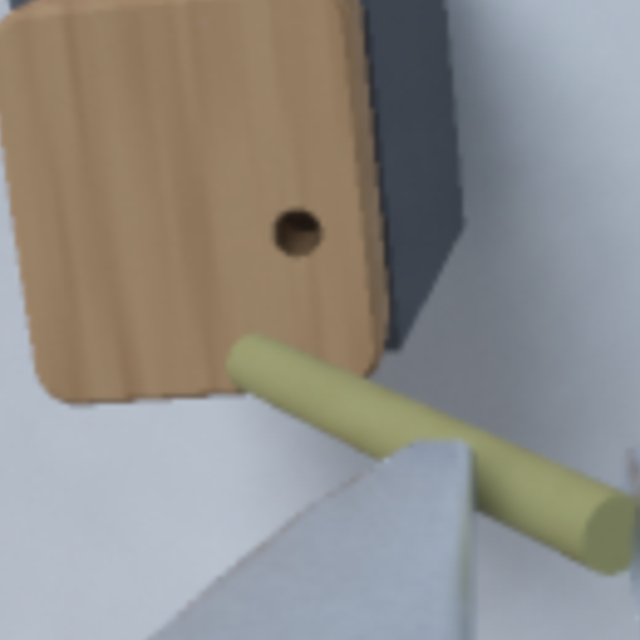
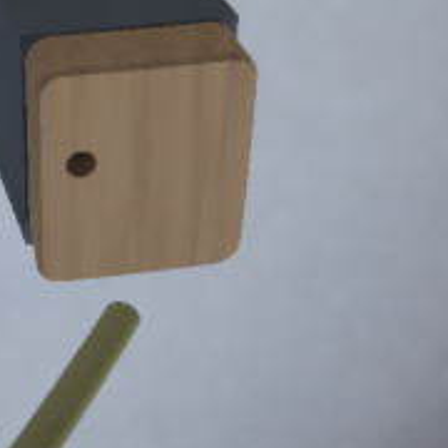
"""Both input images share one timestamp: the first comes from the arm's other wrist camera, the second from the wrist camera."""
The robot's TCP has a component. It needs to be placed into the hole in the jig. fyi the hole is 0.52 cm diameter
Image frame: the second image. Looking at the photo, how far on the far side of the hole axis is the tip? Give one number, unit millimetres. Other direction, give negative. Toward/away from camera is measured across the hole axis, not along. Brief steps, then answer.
The second image: tip at (122, 315), hole at (81, 164)
The first image: tip at (254, 362), hole at (297, 233)
Let g be the gap along the axis, d the offset away from the second image's camera, and s the offset to the right in the second image
s ≈ 0.0 mm
In the second image it looks 20.6 mm out along the axis: 0.54 g + 0.84 d = 20.6
In the first image it looks 11.0 mm out along the axis: 0.27 g - 0.74 d + 0.61 s = 11.0
Solving: g = 39.1 mm, d = -0.6 mm
Final answer: -0.6

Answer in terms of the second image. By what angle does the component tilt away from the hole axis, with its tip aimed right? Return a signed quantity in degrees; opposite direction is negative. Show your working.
Tip at (122, 315)
20 mm back along its center line: (52, 424)
If it were straight, that would be at (152, 429)
The difference has a component of 97.0 px left
At about 9.13 px/mm, that's 97.0 / 9.13 = 10.6 mm
Its rear end leans asin(10.6 / 20) = 32° that way, so its tip points right
Final answer: 32
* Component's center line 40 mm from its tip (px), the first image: (535, 496)
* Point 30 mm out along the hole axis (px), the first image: (263, 322)
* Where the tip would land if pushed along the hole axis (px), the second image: (80, 161)
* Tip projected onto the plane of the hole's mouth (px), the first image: (299, 238)

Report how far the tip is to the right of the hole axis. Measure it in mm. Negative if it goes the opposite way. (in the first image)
0.4

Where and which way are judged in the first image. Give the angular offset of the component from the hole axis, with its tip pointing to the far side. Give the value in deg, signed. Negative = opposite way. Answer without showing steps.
17

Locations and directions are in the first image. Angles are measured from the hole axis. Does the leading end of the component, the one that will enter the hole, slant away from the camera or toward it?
away
